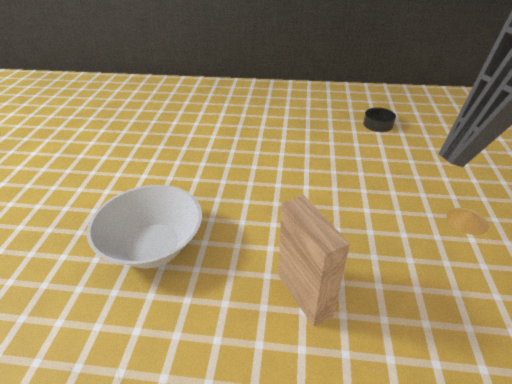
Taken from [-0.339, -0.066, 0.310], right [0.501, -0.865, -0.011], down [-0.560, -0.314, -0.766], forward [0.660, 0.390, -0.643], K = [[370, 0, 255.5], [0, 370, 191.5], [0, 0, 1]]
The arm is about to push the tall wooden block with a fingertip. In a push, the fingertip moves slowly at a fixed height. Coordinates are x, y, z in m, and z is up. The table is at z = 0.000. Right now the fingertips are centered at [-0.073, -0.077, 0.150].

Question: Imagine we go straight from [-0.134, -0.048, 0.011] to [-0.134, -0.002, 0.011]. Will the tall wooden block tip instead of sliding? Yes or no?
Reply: No
